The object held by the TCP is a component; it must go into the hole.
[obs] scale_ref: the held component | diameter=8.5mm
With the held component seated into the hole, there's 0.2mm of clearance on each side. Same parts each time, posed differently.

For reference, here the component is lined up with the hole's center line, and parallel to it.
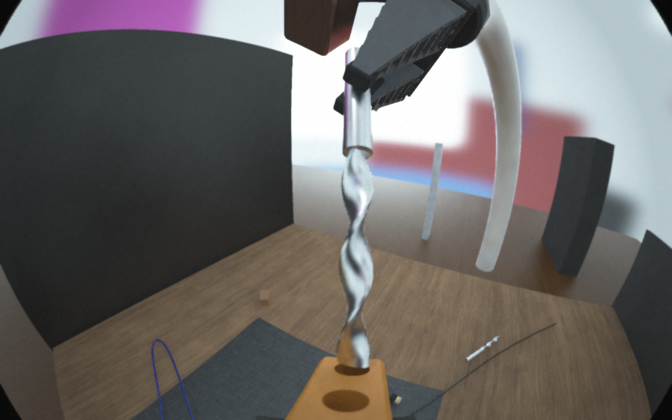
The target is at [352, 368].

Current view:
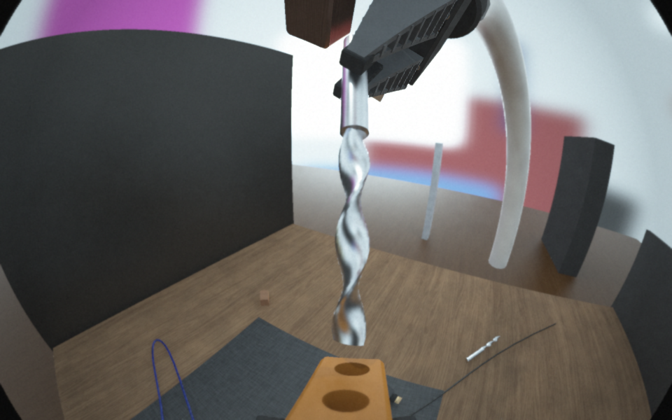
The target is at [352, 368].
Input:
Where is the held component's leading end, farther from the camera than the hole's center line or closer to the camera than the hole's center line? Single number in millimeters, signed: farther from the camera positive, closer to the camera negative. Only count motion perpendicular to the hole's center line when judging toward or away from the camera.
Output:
0.3
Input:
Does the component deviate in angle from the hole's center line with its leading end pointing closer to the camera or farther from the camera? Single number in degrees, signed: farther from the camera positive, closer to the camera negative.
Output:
1

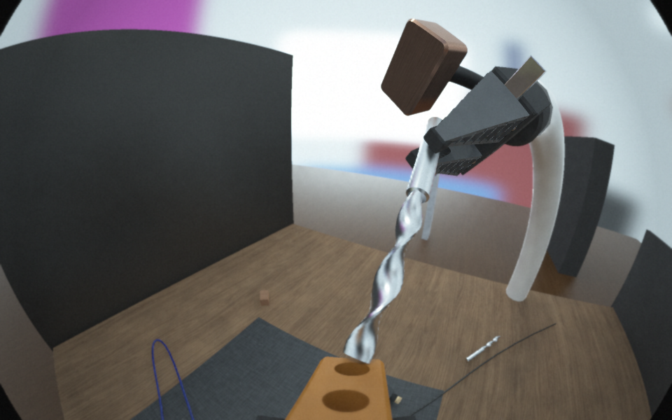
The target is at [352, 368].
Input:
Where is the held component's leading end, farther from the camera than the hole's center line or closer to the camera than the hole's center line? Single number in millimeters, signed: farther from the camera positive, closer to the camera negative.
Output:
4.8
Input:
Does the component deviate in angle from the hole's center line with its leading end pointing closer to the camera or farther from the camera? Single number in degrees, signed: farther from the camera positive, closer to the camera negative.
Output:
-16

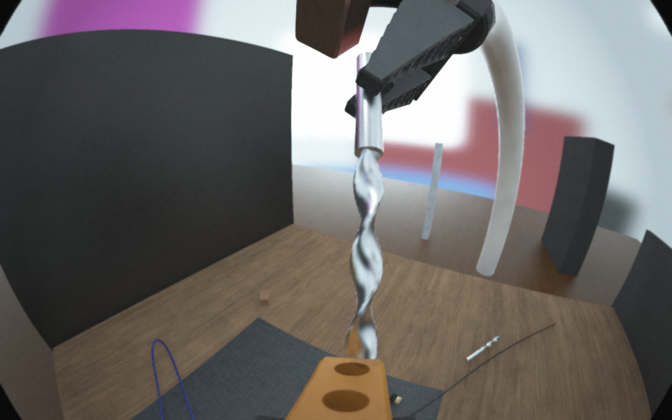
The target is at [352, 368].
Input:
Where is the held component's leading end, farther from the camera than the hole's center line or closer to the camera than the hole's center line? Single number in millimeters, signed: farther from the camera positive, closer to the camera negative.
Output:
2.5
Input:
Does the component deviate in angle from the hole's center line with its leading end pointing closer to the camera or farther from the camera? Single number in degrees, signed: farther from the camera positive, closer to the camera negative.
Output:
-1

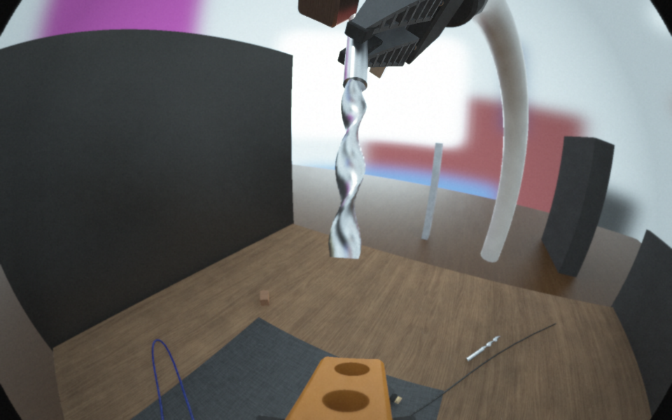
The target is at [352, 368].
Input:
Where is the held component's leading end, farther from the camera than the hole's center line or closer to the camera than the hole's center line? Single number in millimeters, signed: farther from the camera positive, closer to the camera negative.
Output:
3.0
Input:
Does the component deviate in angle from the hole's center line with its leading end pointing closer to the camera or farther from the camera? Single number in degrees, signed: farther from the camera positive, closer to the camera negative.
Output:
2

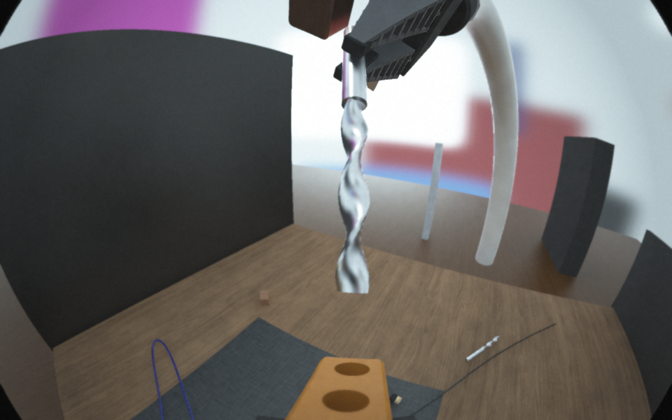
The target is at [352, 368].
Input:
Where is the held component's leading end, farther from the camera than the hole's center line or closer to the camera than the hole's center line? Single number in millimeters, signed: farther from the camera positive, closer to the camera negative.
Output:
1.6
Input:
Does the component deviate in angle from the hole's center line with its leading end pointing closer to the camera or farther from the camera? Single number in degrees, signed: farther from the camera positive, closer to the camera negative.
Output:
0

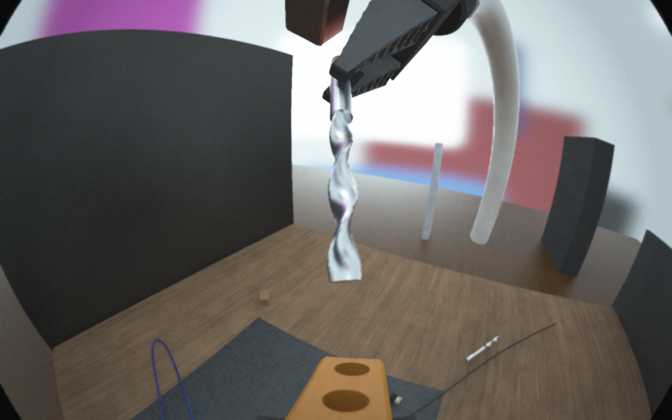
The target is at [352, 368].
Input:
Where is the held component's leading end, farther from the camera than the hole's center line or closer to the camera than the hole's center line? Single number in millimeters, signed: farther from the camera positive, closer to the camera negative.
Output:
-0.3
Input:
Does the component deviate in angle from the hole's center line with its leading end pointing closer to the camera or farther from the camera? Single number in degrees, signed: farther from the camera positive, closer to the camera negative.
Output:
-12

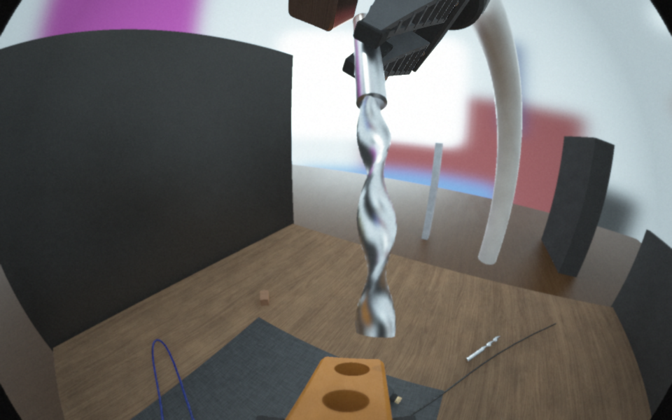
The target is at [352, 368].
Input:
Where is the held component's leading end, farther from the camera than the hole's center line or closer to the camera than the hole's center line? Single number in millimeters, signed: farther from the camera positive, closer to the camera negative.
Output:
-8.1
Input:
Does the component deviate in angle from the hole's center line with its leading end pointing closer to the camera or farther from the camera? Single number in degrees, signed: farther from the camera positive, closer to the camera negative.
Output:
1
